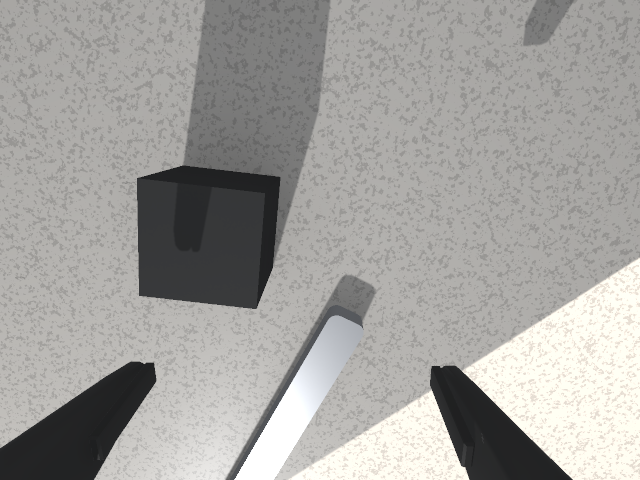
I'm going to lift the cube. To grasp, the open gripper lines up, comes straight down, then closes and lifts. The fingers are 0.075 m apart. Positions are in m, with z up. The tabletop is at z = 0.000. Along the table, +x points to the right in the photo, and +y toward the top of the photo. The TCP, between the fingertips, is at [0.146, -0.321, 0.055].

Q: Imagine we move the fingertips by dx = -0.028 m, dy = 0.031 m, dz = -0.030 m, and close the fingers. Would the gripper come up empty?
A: No.

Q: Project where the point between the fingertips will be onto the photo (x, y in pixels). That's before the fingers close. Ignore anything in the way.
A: [212, 232]

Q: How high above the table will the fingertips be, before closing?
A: 0.025 m

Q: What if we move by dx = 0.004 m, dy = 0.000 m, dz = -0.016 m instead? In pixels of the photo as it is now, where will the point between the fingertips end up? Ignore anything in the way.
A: [310, 342]

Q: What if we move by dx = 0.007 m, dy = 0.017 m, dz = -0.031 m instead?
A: [320, 273]
